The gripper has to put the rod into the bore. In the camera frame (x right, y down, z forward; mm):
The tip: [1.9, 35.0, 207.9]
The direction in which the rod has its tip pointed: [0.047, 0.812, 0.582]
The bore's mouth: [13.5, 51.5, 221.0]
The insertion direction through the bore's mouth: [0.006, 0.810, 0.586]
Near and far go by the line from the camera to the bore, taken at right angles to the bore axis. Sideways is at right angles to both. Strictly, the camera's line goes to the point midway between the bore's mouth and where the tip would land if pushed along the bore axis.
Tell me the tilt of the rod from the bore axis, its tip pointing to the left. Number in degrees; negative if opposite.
-2
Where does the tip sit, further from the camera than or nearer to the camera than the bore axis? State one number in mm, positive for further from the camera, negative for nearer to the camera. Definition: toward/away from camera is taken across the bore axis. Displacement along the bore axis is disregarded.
-1.4
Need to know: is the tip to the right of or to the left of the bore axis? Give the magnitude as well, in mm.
Left, 11.4 mm
